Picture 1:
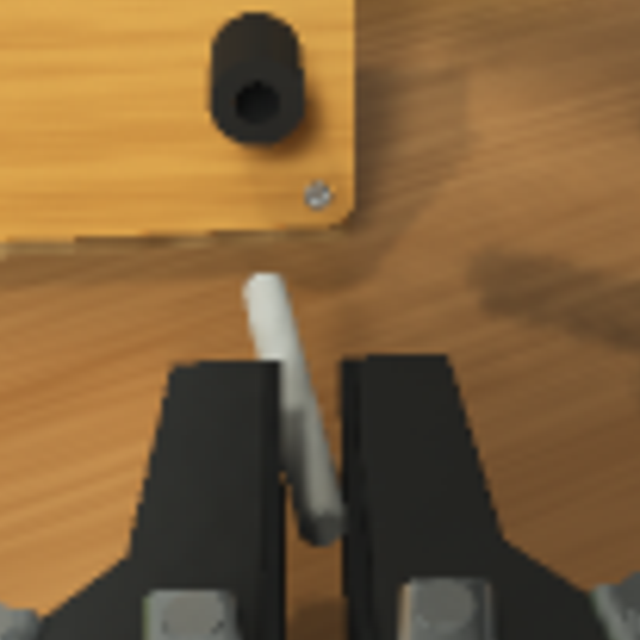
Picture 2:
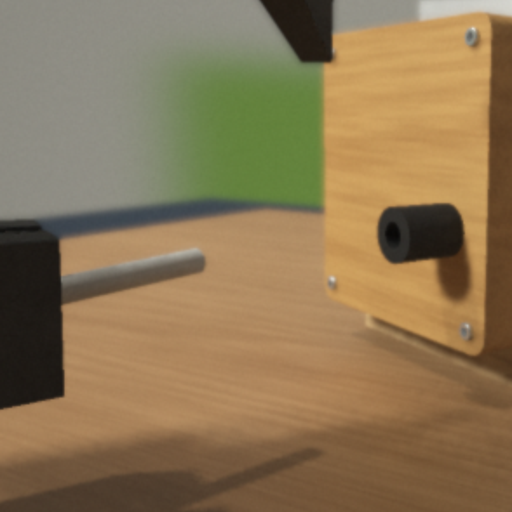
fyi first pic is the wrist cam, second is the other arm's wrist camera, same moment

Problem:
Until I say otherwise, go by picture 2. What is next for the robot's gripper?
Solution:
Tilt the gripped object's back end 6° toward the top of the picture and 7° away from the viewer, pivoting on its tip. Move the gripped object 1.0 mm toward the top of the picture. Then guide it straight in.
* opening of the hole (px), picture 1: (257, 103)
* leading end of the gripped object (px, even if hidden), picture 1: (263, 287)
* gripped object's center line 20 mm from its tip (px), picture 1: (295, 412)
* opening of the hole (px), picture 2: (392, 235)
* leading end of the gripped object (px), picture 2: (201, 260)
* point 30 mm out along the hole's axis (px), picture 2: (264, 248)
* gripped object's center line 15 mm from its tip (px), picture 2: (118, 278)
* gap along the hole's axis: 42.4 mm
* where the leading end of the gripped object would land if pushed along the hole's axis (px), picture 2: (392, 239)
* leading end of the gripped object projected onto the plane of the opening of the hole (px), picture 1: (257, 109)
